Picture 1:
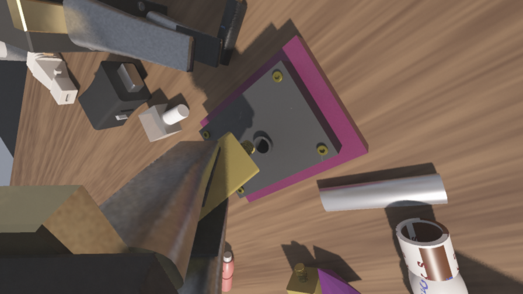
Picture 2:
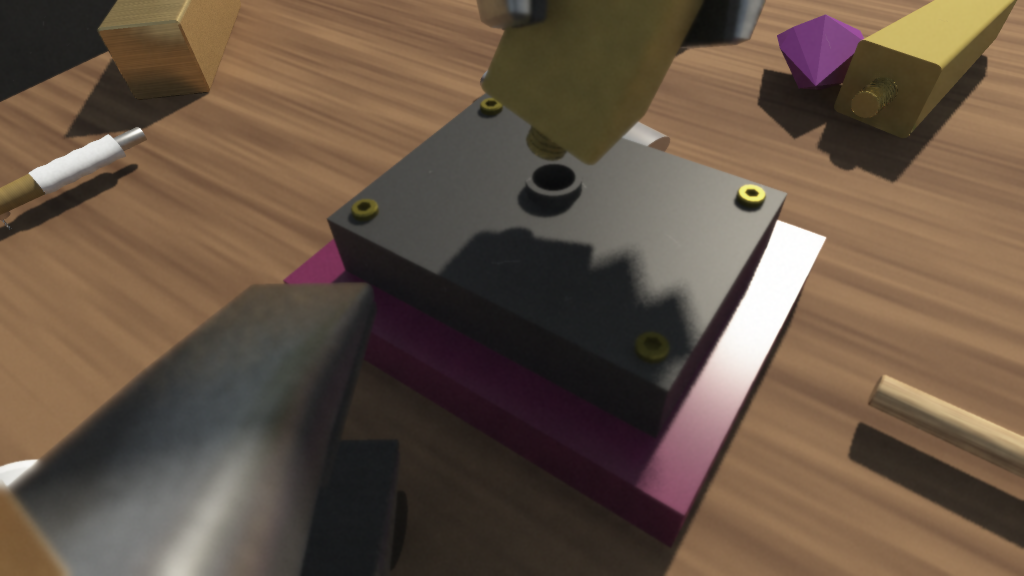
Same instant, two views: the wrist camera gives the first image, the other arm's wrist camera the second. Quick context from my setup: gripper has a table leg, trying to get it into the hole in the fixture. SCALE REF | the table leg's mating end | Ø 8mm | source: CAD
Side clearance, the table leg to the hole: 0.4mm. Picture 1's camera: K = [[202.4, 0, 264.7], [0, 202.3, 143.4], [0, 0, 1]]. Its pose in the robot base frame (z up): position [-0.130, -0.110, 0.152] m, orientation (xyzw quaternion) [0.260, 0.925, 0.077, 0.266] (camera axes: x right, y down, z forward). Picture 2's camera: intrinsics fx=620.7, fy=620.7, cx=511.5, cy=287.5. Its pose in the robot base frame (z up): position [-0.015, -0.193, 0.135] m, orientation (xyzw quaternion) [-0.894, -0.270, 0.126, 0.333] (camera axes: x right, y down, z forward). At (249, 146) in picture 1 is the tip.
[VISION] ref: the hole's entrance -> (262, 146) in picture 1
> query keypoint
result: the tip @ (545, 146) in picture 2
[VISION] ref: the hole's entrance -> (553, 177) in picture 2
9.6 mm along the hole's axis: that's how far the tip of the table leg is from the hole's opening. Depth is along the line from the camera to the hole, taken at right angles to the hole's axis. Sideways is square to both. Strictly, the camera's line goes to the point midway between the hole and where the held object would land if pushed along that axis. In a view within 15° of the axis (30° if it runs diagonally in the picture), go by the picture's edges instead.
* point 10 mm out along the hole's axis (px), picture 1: (253, 151)
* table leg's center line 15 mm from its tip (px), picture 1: (229, 162)
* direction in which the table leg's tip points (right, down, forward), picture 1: [0.61, -0.51, 0.61]
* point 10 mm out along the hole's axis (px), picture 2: (553, 134)
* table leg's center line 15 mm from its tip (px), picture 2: (576, 80)
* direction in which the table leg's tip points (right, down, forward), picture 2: [-0.30, 0.56, 0.77]
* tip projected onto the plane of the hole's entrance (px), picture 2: (545, 187)
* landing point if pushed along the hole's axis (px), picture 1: (258, 141)

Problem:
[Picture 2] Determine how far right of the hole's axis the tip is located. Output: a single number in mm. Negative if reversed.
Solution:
-1.6

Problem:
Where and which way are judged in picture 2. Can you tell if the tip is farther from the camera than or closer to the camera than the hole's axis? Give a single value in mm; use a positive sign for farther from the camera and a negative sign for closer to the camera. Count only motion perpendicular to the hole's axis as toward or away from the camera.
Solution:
-3.2

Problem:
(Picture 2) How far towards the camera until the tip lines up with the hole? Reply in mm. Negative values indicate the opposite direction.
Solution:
-3.2

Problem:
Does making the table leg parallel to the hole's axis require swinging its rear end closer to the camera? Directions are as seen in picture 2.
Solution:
no

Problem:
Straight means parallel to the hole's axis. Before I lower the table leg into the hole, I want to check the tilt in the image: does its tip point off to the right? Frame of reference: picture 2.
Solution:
No
